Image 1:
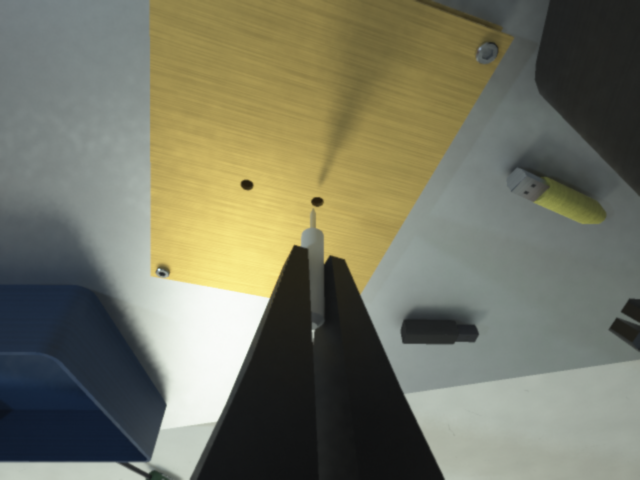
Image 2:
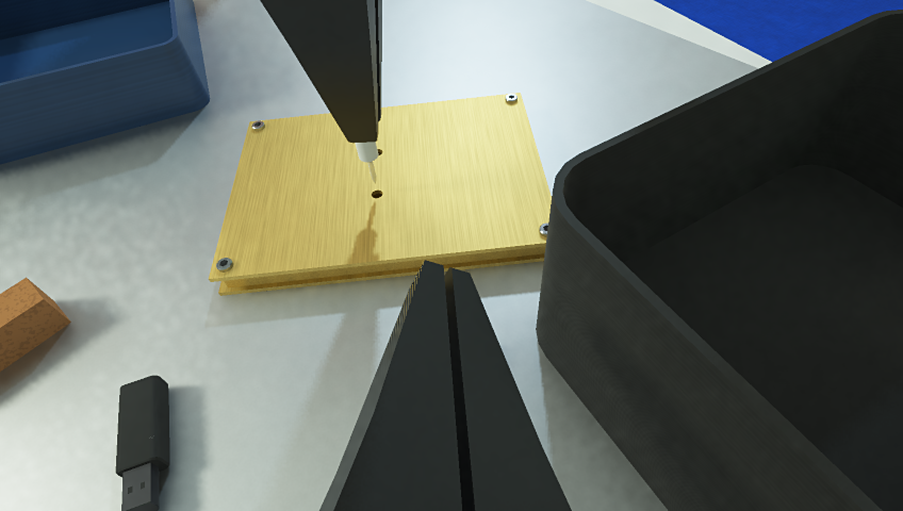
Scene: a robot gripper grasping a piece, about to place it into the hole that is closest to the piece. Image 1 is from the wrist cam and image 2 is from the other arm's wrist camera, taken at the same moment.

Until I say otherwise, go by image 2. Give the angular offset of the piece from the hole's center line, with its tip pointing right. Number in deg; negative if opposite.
0
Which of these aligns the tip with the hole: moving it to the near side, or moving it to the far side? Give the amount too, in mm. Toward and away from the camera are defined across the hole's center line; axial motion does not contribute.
near side, 2 mm
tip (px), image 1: (313, 208)
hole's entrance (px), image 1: (317, 201)
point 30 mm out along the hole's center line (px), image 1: (316, 259)
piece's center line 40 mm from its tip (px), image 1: (311, 294)
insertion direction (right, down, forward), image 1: [0.00, -0.69, 0.72]
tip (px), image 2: (375, 183)
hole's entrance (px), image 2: (377, 194)
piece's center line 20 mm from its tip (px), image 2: (366, 145)
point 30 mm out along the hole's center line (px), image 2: (363, 136)
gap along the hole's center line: 5 mm
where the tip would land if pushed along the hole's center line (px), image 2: (377, 191)
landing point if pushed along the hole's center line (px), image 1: (313, 200)
